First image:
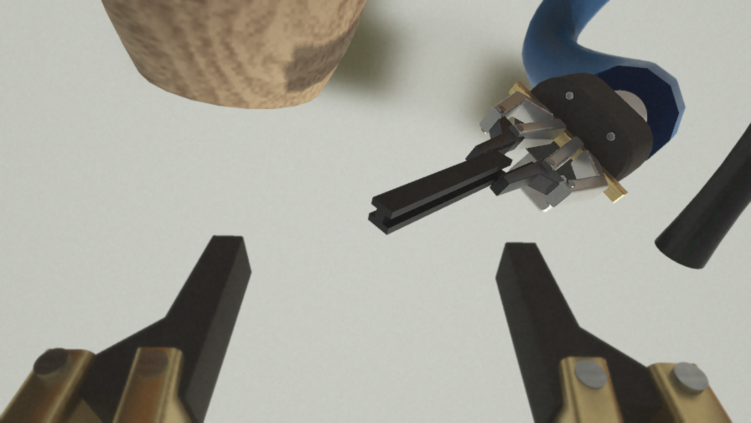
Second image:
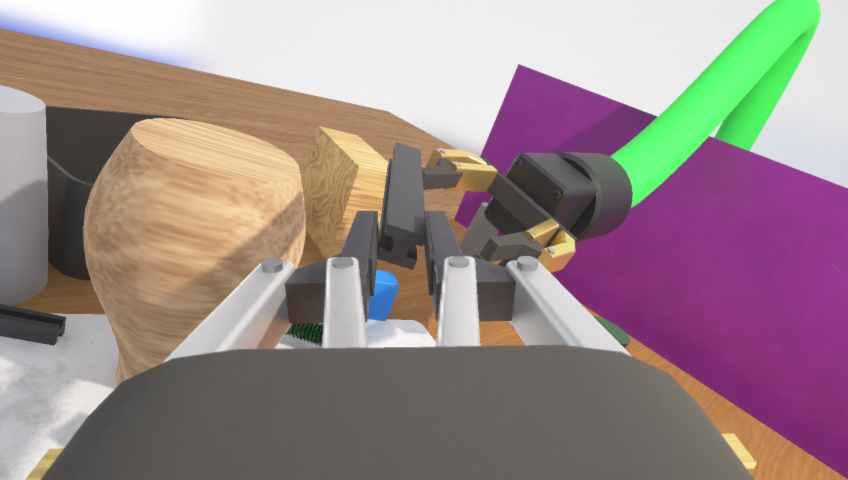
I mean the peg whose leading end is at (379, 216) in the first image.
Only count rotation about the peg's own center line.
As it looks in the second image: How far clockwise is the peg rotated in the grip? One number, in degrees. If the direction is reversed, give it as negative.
19
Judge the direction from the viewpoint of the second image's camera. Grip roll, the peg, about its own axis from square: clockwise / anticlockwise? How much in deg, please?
Clockwise, 19°
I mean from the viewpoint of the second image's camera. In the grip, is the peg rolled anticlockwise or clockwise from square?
Clockwise
